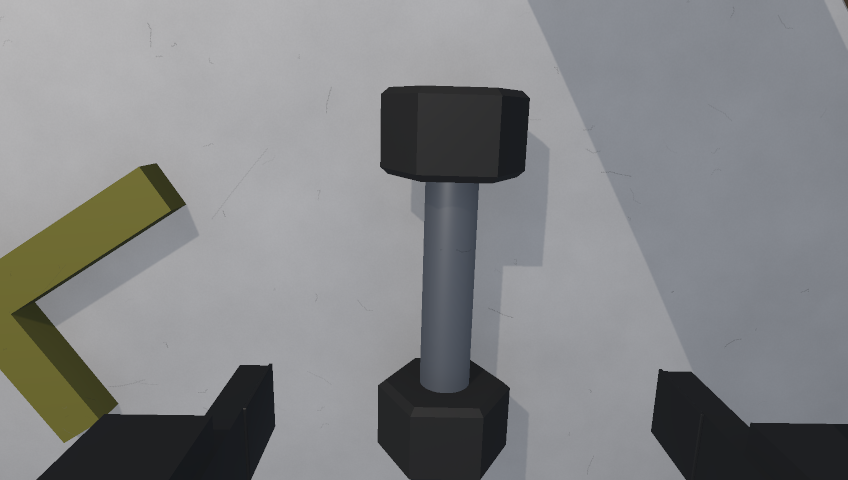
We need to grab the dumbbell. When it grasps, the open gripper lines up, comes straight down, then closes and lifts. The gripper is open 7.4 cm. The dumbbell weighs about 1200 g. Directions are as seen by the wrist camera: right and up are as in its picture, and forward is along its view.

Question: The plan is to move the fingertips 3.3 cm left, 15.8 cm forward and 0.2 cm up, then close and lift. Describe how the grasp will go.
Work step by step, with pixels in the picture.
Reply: Open fingertips: [295, 297] and [449, 300]
Their height above the table: 2.2 cm
Way in: a finger hits the dumbbell at [452, 300].
Answer: A finger hits the dumbbell on the way in.

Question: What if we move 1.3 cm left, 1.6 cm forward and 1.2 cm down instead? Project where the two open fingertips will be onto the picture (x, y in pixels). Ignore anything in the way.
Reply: [233, 428] and [565, 433]

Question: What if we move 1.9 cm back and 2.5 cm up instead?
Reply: [242, 270] and [703, 278]
